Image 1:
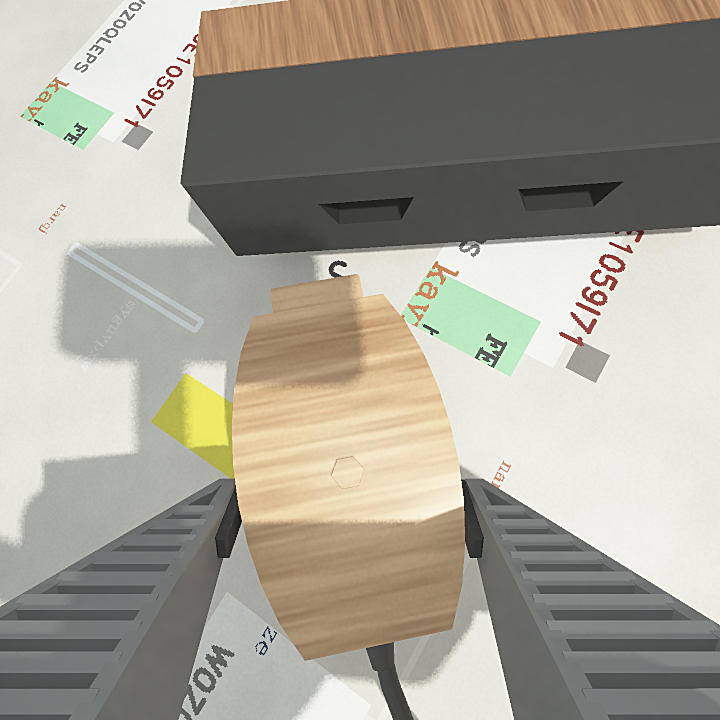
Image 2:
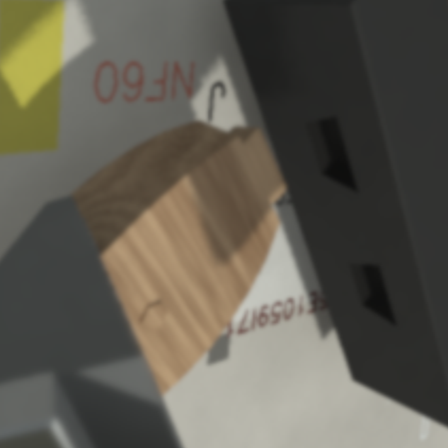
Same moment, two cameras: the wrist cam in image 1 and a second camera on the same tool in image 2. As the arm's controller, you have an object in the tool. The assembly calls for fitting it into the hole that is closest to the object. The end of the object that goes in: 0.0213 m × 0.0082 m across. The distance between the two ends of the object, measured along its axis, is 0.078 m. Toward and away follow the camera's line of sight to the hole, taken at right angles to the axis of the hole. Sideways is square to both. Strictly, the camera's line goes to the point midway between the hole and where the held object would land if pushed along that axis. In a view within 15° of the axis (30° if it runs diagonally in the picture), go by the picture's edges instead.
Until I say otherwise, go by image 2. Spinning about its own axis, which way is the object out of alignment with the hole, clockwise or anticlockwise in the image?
It's out clockwise.
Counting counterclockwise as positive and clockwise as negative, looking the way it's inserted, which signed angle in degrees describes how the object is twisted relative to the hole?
-7°
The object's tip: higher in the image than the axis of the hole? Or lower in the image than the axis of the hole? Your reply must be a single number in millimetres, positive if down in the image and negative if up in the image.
-10.9
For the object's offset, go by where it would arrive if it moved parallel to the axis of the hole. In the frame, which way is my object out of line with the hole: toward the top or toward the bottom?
top
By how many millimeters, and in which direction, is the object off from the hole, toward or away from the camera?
7.5 mm toward the camera
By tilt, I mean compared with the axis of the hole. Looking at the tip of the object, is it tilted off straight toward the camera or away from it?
Toward
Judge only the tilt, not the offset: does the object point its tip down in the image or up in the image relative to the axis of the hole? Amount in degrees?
3 degrees up
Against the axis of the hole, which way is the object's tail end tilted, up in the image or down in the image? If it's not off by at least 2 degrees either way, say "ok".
Down
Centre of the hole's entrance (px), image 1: (367, 211)
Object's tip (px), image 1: (315, 286)
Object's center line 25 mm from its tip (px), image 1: (333, 387)
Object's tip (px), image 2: (259, 152)
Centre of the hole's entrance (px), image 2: (330, 152)
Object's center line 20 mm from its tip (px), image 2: (200, 214)
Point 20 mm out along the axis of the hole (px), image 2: (279, 202)
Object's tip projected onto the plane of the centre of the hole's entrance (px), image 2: (308, 106)
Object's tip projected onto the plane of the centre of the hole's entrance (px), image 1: (317, 220)
